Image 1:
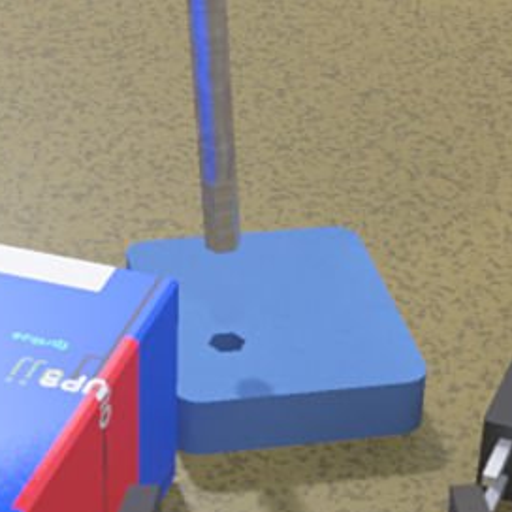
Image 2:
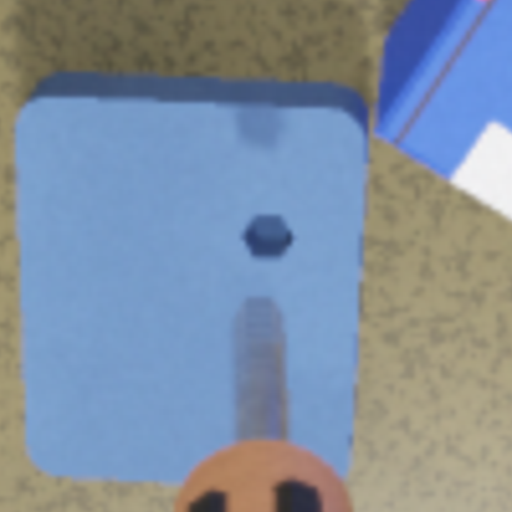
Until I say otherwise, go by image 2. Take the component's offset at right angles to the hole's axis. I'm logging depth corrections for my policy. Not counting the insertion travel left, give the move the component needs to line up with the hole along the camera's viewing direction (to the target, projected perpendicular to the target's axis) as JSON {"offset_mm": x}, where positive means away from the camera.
{"offset_mm": -2.6}
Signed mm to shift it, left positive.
0.7 mm
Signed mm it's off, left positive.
-0.7 mm
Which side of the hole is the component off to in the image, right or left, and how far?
Right, 0.7 mm
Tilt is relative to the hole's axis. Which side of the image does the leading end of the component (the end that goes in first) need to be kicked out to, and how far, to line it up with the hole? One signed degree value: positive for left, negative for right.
-5°
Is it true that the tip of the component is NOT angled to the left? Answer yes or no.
no
